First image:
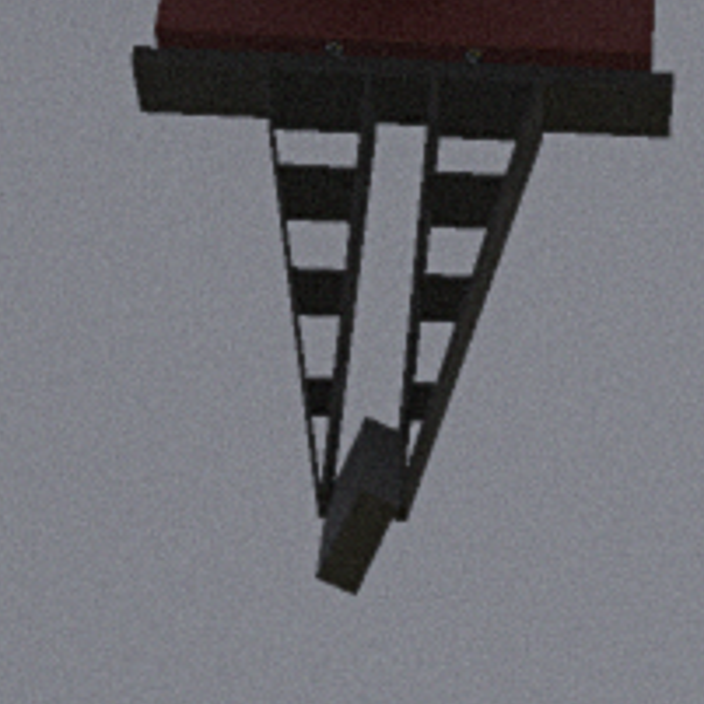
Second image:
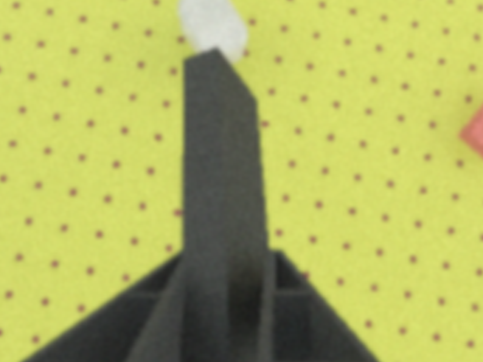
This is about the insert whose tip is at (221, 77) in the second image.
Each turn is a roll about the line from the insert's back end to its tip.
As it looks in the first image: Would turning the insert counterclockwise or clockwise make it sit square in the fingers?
counterclockwise
